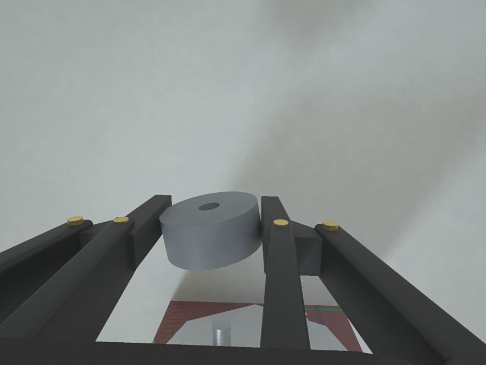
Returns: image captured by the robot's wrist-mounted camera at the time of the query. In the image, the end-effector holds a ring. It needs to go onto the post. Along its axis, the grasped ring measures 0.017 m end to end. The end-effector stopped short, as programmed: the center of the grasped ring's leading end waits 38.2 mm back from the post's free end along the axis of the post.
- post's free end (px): (221, 323)
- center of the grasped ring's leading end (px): (215, 244)
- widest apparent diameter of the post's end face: 18 px
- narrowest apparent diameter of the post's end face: 13 px
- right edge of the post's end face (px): (230, 322)
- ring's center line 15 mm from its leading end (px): (209, 210)
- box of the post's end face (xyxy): [212, 316, 230, 330]
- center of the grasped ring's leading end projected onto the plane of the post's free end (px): (217, 324)

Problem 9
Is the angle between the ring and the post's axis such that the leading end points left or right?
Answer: right

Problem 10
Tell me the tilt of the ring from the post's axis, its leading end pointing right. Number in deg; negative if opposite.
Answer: 8.7

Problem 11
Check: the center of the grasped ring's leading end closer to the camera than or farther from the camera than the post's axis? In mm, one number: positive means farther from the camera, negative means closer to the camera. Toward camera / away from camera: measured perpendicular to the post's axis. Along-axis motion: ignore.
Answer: -0.7
